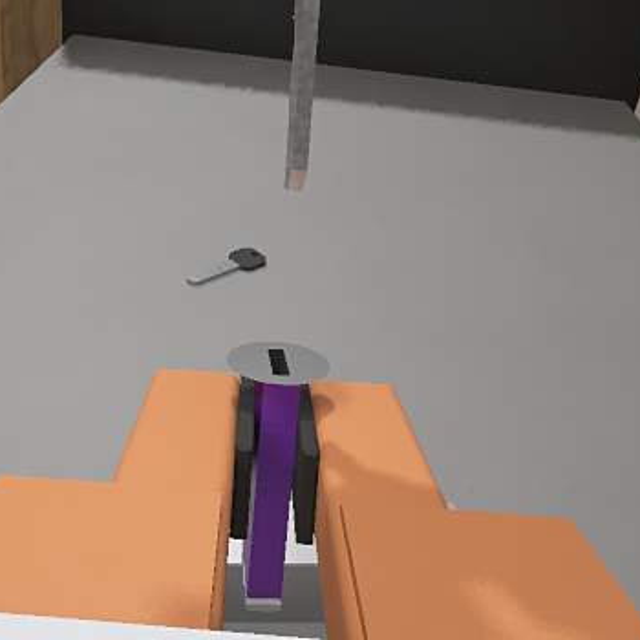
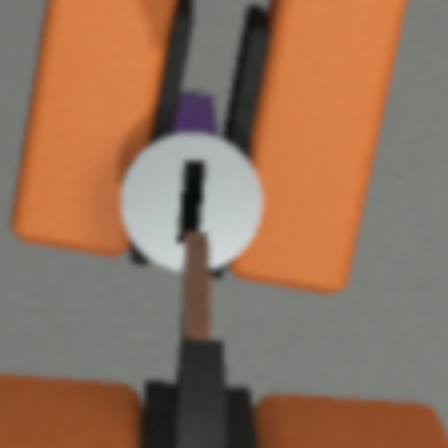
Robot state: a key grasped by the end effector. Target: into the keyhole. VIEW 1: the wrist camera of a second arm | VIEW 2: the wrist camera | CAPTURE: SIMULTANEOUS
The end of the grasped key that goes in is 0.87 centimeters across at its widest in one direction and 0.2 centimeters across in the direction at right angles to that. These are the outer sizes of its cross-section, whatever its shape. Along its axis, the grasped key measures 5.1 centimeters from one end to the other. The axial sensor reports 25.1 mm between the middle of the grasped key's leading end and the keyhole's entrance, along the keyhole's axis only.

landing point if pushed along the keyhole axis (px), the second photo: (190, 202)
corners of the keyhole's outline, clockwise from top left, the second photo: (183, 159), (206, 161), (199, 245), (176, 243)
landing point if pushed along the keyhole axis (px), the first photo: (278, 362)
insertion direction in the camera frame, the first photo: [-0.06, 0.97, 0.22]
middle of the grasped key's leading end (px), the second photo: (194, 265)
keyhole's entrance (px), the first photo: (278, 362)
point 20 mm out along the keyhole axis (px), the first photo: (289, 226)
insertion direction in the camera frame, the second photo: [0.03, -0.13, 0.99]
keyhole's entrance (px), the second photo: (191, 202)
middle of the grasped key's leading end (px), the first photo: (293, 189)
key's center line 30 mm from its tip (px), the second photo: (193, 412)
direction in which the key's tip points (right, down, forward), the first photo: [-0.06, 0.99, 0.11]
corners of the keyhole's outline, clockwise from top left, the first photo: (267, 349), (283, 349), (290, 376), (272, 375)
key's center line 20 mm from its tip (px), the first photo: (303, 40)

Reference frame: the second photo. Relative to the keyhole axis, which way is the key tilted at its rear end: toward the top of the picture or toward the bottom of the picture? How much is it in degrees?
down, 6°
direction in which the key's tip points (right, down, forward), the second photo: [0.04, -0.23, 0.97]
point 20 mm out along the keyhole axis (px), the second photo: (193, 251)
